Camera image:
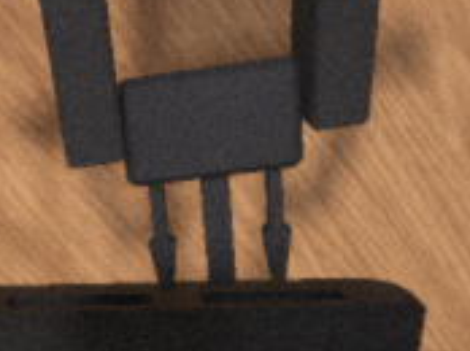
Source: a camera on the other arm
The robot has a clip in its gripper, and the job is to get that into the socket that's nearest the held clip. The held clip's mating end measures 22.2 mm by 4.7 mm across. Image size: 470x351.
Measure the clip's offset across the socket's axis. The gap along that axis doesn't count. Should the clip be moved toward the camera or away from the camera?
away from the camera

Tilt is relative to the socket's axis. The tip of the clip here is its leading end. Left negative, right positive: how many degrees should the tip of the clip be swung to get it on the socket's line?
-7°

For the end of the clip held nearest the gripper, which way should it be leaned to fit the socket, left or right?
right

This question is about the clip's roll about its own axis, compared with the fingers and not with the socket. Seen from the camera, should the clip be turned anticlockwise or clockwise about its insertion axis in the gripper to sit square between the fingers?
Anticlockwise

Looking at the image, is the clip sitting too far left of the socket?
Yes

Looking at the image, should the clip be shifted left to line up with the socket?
No

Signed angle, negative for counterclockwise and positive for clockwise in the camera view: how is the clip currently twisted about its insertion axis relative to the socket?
9°

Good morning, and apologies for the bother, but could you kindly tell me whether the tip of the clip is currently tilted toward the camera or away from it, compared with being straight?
Away
